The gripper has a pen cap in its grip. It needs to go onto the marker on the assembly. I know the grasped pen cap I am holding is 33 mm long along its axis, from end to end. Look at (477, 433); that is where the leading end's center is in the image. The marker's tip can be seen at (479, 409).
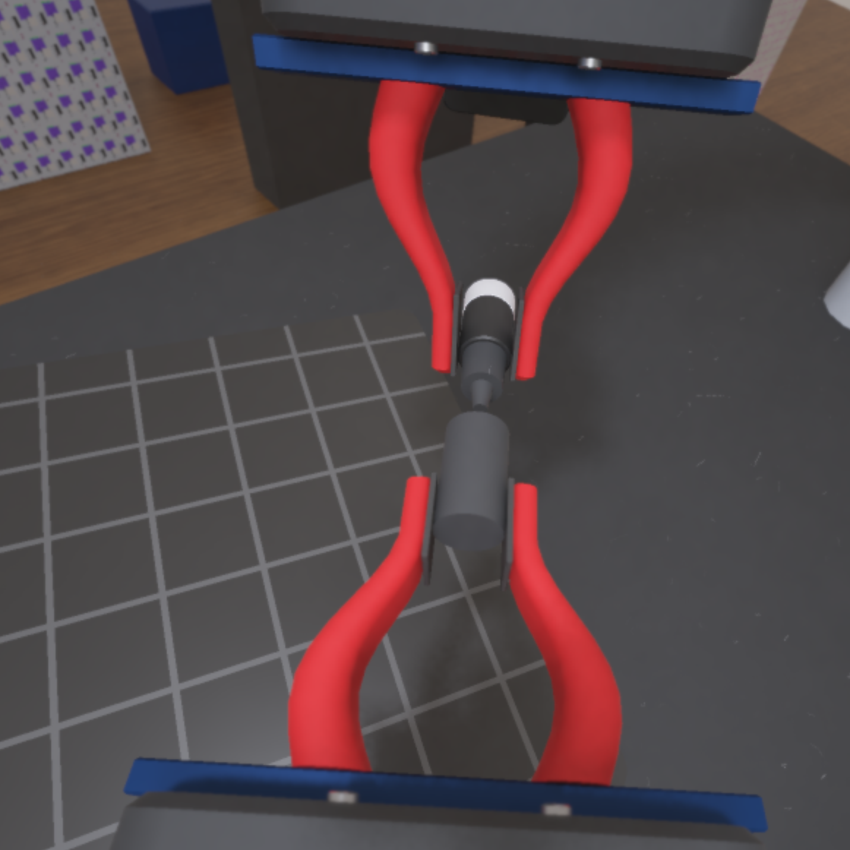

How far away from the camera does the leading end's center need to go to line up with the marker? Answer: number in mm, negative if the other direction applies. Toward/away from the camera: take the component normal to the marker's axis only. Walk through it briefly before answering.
Leading end at (477, 433), marker at (479, 409)
Gap along the axis ≈ 11.6 mm
Pushed straight on, it lands at (480, 403)
Its miss has a component of 5.4 px closer to the camera
Scale that way ≈ 2.43 px/mm
Offset = 5.4 / 2.43 = 2.2 mm
So: 2.2
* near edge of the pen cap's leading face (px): (479, 410)
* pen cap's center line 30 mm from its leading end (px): (469, 523)
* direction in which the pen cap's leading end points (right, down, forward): [0.07, -0.85, 0.53]
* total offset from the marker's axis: 2.2 mm
